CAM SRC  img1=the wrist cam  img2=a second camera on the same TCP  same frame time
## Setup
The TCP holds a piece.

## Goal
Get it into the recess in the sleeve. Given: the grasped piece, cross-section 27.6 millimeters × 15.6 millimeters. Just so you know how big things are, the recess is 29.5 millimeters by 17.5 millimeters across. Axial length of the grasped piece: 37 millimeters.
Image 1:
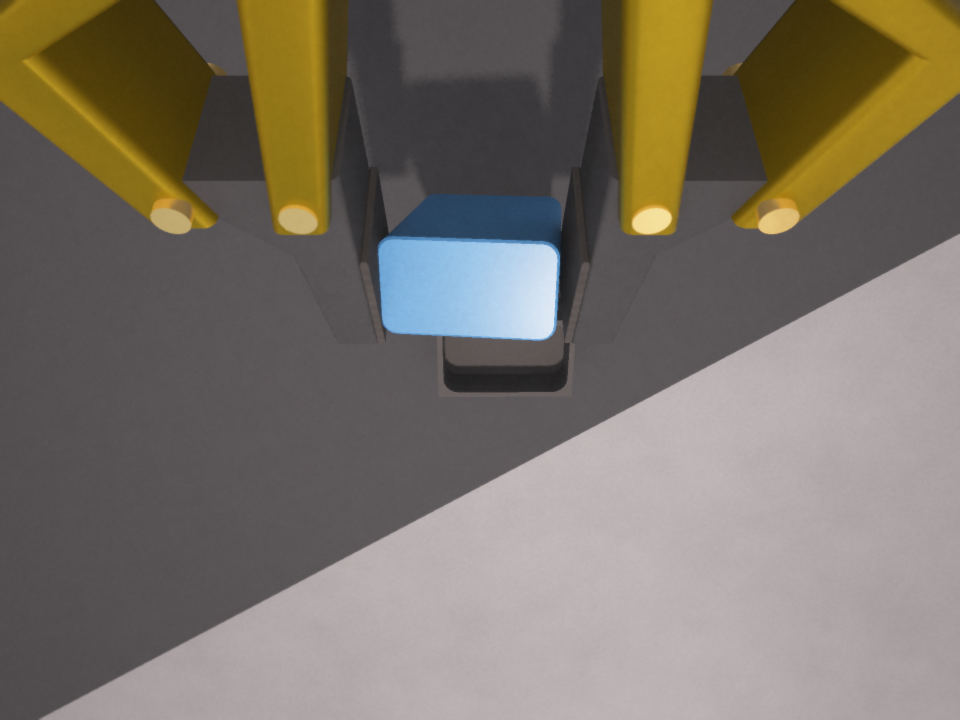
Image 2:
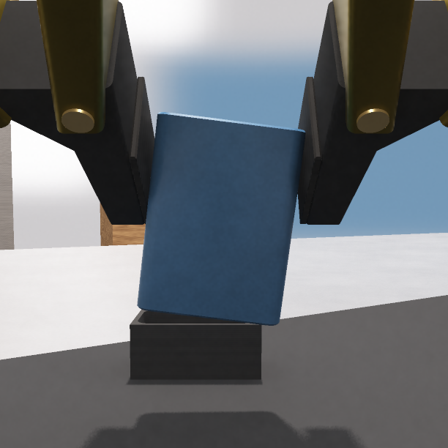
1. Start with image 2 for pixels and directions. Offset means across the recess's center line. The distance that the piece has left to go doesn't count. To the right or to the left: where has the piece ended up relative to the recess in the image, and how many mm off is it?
To the right, 2.6 mm
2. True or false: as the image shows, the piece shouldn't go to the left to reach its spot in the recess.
False
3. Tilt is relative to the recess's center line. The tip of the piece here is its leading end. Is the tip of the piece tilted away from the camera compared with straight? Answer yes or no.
yes
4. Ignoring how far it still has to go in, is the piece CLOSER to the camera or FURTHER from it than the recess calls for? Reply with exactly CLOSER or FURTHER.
CLOSER
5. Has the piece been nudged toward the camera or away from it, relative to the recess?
Toward it
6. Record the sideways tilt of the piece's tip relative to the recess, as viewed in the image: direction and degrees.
Left, 7°
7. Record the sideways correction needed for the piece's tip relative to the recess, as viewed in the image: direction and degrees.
Right, 7°
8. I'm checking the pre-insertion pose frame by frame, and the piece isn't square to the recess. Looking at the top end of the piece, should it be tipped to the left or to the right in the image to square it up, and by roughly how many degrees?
To the left, about 7°
